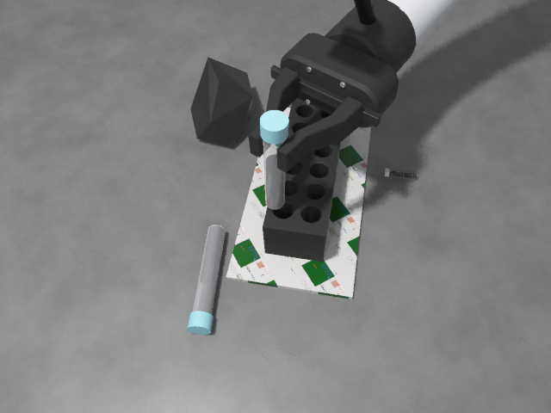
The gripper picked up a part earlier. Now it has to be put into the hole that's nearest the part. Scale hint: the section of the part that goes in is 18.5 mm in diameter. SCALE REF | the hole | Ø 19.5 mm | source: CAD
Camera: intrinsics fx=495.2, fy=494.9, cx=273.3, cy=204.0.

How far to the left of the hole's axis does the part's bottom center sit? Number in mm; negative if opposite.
7.8
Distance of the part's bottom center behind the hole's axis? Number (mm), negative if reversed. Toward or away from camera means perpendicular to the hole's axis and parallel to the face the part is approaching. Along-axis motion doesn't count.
-0.1
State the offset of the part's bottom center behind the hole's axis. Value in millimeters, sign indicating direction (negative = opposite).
-0.1
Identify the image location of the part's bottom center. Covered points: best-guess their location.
[275, 202]
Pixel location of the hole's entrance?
[283, 209]
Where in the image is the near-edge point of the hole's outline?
[283, 218]
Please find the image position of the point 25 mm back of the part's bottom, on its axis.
[274, 186]
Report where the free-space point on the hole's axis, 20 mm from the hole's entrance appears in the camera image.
[283, 198]
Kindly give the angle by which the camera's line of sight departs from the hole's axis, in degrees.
34
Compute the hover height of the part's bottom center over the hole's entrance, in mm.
14.0
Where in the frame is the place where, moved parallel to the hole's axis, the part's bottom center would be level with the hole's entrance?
[275, 210]
